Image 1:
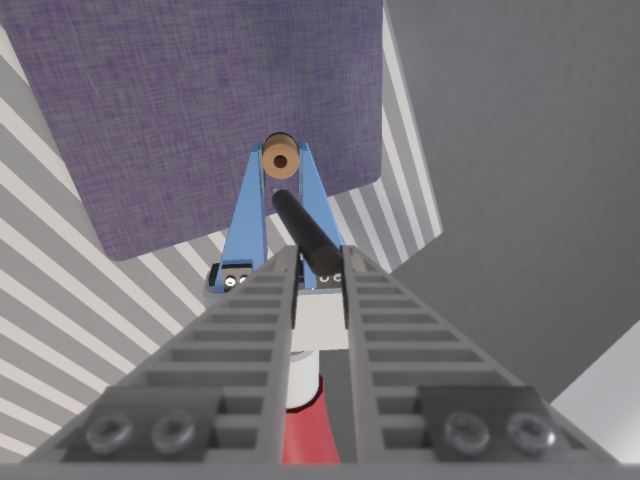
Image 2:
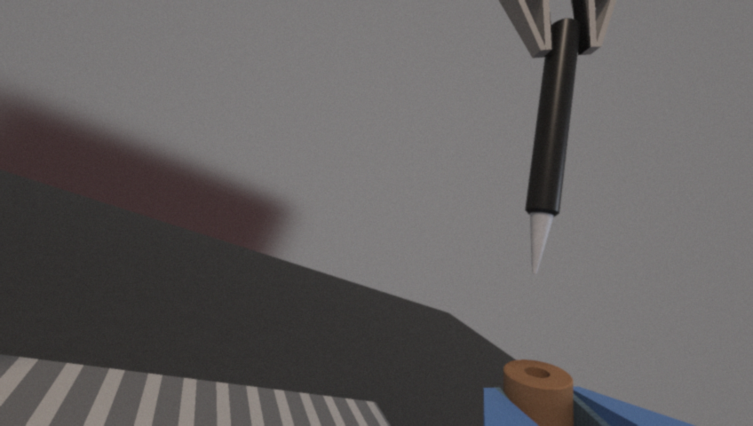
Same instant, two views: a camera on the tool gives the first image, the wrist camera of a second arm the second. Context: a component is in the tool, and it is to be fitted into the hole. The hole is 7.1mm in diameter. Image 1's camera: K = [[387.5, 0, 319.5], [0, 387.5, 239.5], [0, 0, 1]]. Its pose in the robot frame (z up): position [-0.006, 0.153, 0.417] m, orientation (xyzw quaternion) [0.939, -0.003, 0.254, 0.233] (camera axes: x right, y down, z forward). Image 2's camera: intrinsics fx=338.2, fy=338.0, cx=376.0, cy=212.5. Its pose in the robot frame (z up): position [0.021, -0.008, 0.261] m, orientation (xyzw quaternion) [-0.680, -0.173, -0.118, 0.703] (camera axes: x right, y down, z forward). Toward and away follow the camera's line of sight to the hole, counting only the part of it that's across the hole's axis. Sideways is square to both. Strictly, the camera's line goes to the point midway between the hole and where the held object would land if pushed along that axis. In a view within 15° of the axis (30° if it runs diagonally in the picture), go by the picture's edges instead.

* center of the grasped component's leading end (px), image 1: [275, 189]
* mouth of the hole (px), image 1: [280, 161]
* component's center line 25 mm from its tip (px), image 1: [285, 204]
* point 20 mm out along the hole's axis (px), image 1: [280, 174]
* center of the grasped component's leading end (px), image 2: [534, 273]
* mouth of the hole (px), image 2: [537, 372]
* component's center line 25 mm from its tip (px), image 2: [544, 190]
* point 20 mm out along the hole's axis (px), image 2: [536, 305]
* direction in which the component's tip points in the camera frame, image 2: [-0.19, 0.97, -0.14]
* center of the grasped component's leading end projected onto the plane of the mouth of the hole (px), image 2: [534, 377]
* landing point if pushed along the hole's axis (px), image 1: [275, 167]

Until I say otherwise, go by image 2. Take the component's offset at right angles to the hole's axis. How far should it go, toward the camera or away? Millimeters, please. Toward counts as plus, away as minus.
-4.0 mm

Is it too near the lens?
Yes

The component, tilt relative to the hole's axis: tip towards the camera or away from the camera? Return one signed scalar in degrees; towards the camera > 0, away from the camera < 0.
12

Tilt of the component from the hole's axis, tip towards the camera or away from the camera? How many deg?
12° towards

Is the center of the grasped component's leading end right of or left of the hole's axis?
left

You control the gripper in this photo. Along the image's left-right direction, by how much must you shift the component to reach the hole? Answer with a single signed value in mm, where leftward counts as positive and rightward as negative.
-0.7 mm

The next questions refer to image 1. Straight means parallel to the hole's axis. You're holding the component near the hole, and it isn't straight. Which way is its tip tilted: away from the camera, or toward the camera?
away

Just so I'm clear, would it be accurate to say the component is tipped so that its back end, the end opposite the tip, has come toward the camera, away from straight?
Yes
